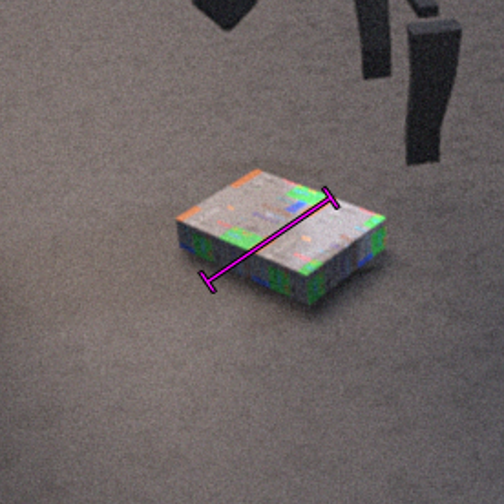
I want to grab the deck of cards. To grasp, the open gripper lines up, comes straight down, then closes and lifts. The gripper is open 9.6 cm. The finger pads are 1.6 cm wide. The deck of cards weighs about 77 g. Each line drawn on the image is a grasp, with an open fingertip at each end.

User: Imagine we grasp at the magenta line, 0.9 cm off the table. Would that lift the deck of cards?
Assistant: Yes
